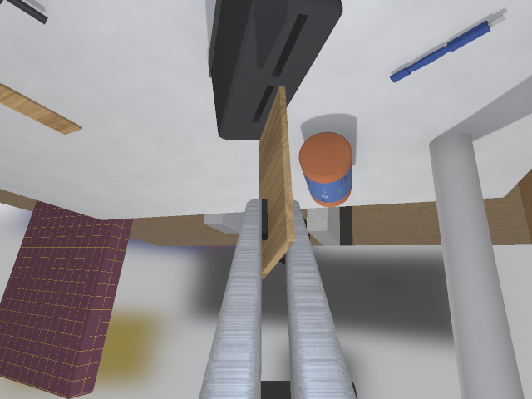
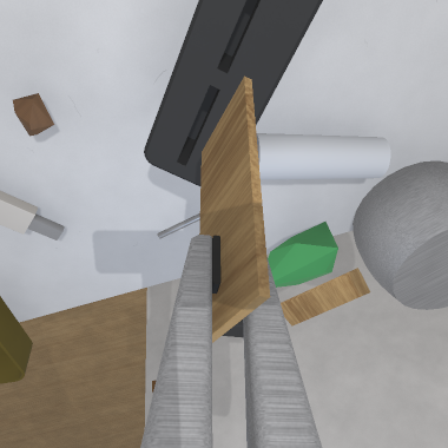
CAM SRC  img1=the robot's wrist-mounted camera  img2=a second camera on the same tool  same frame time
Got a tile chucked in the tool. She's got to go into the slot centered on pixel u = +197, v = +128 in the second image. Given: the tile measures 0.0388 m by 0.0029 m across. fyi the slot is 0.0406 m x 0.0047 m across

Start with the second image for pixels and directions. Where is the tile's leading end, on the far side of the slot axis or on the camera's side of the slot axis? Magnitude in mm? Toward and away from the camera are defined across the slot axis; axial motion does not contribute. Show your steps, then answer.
The second image: tip at [224, 118], slot at [197, 128]
The first image: tip at [270, 116], slot at [287, 50]
Let g be the gap along the axis, d the offset away from the second image's camera, and s the offset to the right in the second image
s ≈ 9.7 mm
In the second image it looks -7.2 mm out along the axis: 0.37 g + 0.93 d - 0.06 s = -7.2
In the first image it looks 29.0 mm out along the axis: 0.74 g - 0.61 d - 0.26 s = 29.0
Solving: g = 27.7 mm, d = -18.1 mm
Answer: camera's side, 18.1 mm
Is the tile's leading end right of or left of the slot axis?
right
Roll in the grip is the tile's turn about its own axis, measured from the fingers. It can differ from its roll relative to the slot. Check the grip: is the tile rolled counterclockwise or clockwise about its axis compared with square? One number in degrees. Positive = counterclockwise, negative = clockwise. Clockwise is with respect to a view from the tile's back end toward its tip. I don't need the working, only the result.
-16
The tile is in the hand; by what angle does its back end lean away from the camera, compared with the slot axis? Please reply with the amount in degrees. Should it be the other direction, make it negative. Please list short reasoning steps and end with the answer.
Tip at [224, 118]
50 mm back along its center line: [226, 222]
If it were straight, that would be at [210, 178]
The difference has a component of 42.7 px away from the camera
At about 2.88 px/mm, that's 42.7 / 2.88 = 14.8 mm
Its back end leans asin(14.8 / 50) = 17° that way, so its tip points towards the camera
Answer: 17
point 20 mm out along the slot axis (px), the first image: [294, 82]
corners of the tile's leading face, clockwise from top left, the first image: [279, 85], [285, 86], [263, 142], [259, 141]
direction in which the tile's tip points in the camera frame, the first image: [0.00, -0.83, 0.56]
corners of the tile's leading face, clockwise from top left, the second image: [244, 75], [251, 79], [208, 153], [201, 151]
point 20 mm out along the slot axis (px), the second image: [190, 145]
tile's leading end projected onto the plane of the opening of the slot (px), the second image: [229, 97]
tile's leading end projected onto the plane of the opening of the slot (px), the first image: [263, 74]
